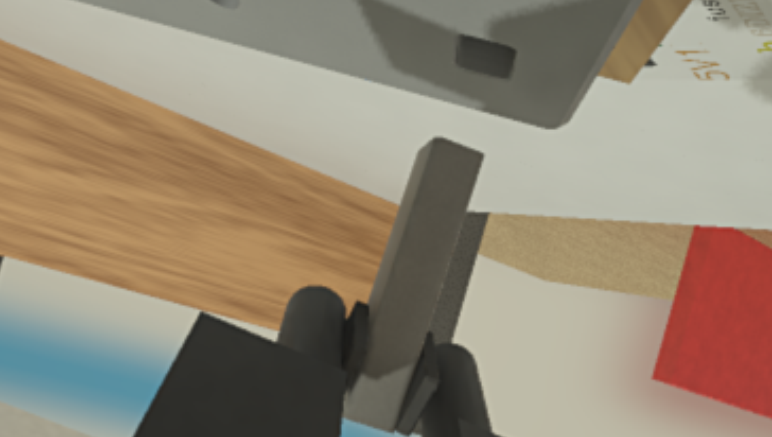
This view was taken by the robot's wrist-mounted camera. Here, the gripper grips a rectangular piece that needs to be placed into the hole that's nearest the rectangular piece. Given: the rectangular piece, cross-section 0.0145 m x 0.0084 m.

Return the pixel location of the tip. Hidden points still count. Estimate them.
[449, 153]
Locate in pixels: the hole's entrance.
[484, 59]
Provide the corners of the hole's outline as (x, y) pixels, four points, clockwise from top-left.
[456, 33], [517, 49], [508, 82], [454, 68]
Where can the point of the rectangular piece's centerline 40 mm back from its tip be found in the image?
[371, 391]
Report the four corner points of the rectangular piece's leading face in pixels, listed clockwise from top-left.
[415, 152], [436, 134], [487, 154], [461, 169]
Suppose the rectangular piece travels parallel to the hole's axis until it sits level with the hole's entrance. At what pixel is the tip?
[478, 57]
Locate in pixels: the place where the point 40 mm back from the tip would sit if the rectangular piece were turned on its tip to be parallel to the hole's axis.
[379, 393]
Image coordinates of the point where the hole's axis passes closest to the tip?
[455, 155]
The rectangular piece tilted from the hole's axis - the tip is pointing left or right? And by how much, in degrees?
Right, 2°
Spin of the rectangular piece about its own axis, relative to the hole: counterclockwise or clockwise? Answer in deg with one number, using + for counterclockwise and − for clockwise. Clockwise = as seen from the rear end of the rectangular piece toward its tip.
-14
